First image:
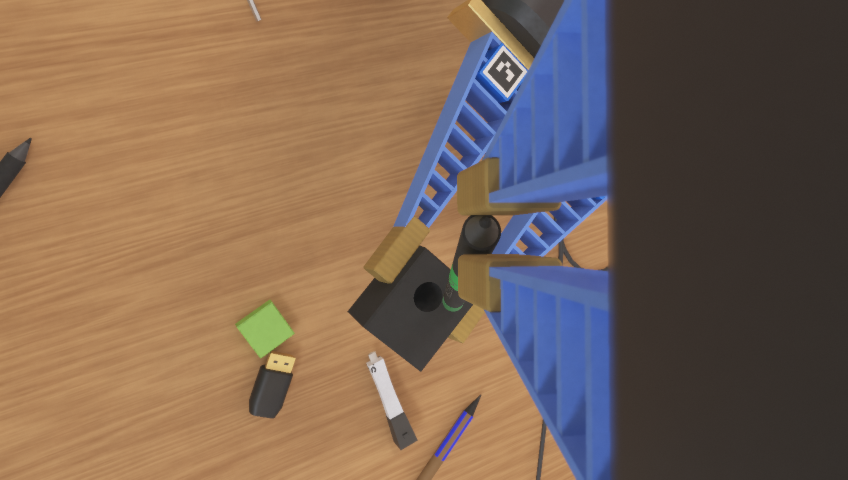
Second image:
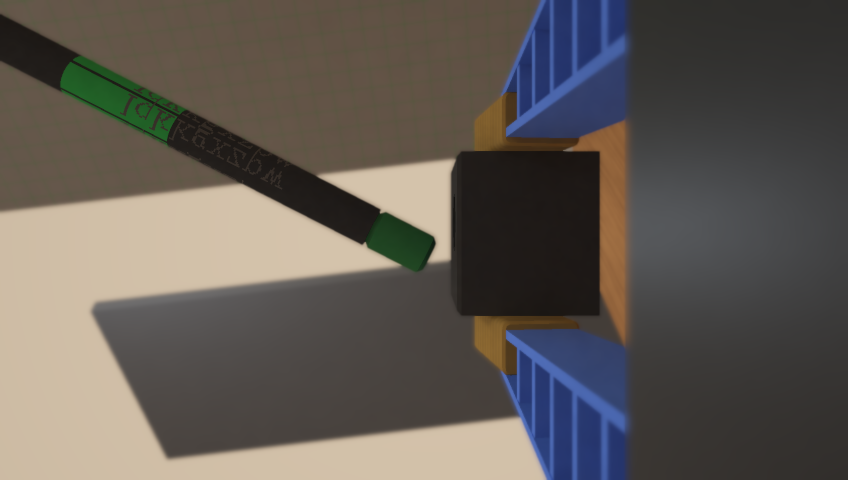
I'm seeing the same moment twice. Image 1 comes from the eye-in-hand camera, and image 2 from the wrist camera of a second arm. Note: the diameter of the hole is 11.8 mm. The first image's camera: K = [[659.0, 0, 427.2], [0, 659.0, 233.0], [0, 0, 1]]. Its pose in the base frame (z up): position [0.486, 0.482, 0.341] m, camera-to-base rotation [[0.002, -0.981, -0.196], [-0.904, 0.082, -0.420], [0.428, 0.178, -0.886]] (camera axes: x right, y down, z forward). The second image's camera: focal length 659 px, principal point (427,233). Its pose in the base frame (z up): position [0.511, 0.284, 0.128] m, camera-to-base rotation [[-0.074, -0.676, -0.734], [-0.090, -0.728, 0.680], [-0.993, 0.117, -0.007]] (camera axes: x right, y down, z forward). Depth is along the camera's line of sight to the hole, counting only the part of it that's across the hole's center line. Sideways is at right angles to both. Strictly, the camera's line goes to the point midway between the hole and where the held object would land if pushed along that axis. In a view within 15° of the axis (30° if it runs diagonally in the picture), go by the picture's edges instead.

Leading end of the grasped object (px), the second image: (429,256)
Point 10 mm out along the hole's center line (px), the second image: (405,222)
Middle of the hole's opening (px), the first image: (428,297)
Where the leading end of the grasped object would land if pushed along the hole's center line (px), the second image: (455,256)
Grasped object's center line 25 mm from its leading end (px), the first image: (456,292)
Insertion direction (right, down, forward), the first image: [-0.34, -0.11, 0.93]

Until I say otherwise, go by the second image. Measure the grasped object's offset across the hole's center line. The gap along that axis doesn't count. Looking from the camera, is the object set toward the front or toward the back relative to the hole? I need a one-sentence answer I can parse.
It is set toward the front.

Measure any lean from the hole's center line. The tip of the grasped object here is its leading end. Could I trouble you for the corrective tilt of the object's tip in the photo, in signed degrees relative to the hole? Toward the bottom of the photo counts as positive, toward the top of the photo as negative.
-27.1°

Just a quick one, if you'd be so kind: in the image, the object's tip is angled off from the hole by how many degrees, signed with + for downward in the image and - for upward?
+27.1°
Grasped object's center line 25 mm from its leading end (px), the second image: (316,199)

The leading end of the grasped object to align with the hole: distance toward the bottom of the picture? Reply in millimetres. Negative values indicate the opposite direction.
-7.0

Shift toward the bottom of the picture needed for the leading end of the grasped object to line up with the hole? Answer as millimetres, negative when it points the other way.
-7.0
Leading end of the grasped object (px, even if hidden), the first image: (453,301)
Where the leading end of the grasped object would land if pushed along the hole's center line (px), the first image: (448,298)

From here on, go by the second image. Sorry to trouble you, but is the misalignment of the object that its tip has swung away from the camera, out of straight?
Yes
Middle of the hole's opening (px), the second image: (454,222)
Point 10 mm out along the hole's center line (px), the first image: (437,302)
